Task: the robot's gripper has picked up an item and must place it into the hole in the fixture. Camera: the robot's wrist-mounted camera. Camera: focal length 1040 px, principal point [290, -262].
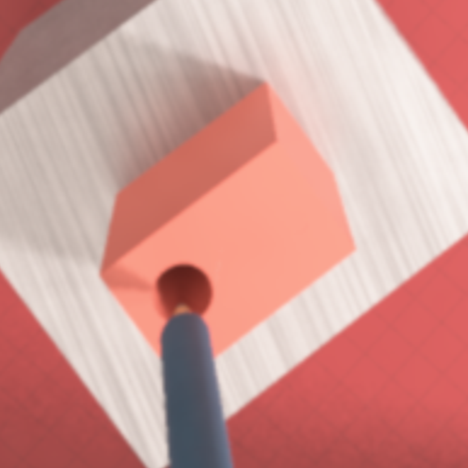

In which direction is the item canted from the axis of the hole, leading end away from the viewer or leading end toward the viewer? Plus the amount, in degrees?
2° away

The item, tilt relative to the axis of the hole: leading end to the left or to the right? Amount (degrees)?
5° left
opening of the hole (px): [182, 293]
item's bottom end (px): [181, 306]
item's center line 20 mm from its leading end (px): [187, 360]
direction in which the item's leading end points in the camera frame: [-0.16, 0.04, 0.99]

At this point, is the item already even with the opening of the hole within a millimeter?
no
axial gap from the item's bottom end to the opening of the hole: 4.0 mm
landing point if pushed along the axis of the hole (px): [181, 296]
